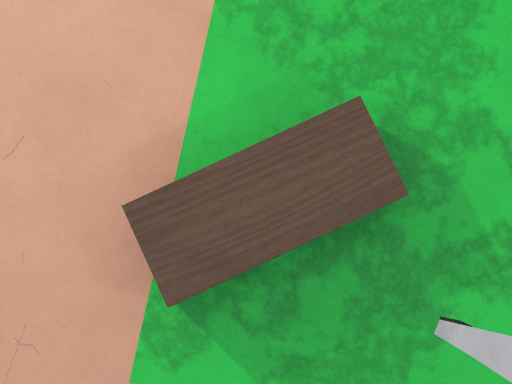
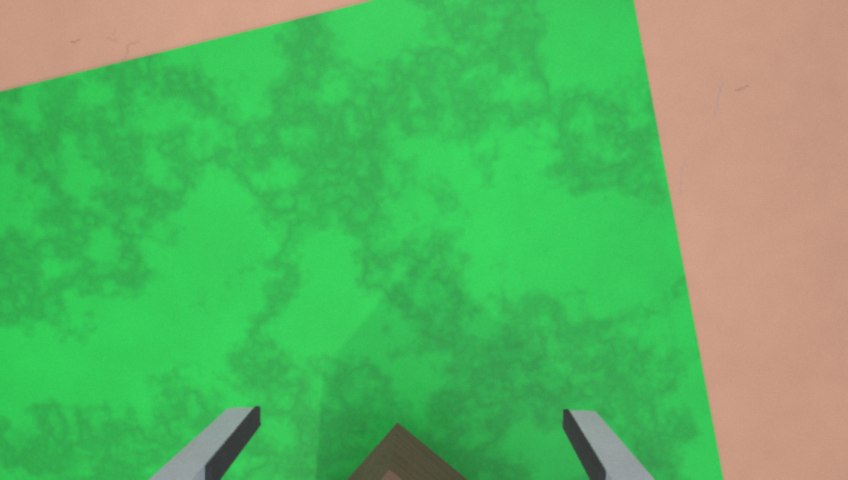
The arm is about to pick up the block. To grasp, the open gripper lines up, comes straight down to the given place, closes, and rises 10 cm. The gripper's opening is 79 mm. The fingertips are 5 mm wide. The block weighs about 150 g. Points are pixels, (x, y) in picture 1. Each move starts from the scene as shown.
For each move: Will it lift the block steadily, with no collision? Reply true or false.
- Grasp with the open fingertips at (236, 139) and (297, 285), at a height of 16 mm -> true
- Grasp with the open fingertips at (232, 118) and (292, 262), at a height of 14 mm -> true
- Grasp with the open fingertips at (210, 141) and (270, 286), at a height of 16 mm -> true
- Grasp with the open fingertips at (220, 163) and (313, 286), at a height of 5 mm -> true
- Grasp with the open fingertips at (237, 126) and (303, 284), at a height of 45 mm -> false
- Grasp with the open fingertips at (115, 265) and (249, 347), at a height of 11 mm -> false
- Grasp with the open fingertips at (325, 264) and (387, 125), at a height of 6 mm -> false
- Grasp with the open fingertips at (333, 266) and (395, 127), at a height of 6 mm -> false
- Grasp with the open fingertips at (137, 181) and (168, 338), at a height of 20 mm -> false
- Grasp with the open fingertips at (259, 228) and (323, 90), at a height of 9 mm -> false
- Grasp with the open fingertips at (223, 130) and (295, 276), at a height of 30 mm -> true
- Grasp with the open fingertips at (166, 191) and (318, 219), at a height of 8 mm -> false
